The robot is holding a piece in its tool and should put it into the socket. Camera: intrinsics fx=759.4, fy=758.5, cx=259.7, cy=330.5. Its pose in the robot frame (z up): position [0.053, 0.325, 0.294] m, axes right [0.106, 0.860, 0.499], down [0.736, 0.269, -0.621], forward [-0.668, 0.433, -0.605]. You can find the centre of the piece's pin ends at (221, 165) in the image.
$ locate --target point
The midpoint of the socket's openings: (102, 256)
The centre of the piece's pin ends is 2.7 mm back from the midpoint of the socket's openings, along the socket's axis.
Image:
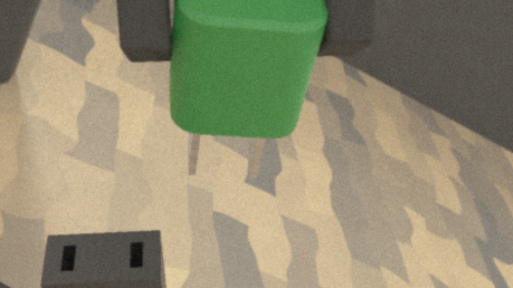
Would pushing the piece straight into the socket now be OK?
Not yet. Tilt the piece's tail end 6 degrees left and 15 degrees farther from the camera, pivoting on its leading end. Shift the piece 25 mm left and 22 mm closer to the camera. Then slide it straight in.
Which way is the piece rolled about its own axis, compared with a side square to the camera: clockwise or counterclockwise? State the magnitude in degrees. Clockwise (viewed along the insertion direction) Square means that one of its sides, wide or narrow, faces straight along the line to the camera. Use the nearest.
Counterclockwise, 10 degrees
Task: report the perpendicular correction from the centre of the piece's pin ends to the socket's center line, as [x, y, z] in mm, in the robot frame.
[23.1, -21.1, -11.8]
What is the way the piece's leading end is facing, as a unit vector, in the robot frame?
[-0.26, 0.37, -0.89]
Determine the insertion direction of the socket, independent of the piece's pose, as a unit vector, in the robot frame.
[0.00, 0.49, -0.87]
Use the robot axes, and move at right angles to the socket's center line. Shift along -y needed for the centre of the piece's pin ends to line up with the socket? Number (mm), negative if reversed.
21
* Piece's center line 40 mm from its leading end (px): (248, 5)
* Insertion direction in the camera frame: [-0.02, 0.67, 0.74]
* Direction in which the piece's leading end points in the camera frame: [-0.16, 0.46, 0.87]
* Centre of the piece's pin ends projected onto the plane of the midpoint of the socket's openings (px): (222, 176)
